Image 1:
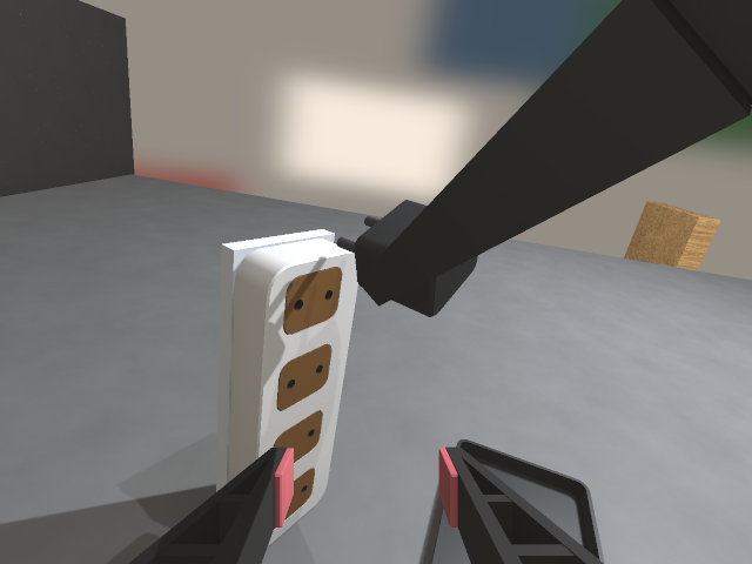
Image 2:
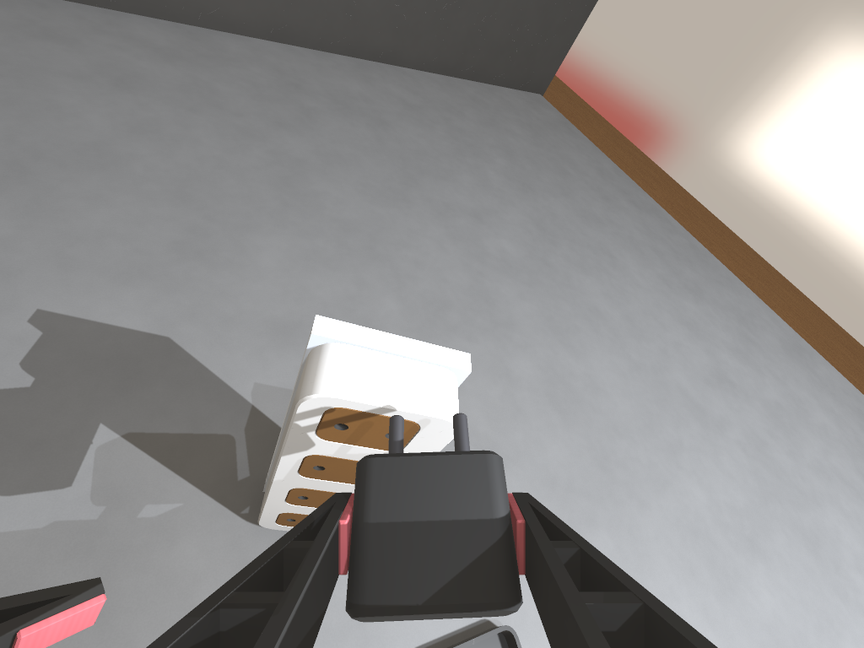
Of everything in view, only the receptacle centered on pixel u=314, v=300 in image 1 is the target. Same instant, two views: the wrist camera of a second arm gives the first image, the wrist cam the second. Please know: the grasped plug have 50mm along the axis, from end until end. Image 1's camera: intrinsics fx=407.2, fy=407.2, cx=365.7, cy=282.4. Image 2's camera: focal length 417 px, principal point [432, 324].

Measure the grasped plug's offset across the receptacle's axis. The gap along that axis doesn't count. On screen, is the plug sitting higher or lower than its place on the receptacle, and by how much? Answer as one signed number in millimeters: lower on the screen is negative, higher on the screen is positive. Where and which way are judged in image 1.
+34.8 mm

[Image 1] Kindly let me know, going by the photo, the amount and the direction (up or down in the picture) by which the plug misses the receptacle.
Up, 34.8 mm

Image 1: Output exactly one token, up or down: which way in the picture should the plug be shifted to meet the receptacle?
down

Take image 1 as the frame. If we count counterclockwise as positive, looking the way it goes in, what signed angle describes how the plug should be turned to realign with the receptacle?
-22.5°

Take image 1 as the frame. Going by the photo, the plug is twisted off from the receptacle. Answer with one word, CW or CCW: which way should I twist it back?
CW

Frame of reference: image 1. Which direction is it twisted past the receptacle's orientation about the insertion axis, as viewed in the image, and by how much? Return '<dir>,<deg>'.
counterclockwise,22.5

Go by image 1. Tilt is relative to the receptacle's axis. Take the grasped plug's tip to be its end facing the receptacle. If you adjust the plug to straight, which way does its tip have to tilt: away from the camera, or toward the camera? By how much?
Away from the camera, 3.3 degrees

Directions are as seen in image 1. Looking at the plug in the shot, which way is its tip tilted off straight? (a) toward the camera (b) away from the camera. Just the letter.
a
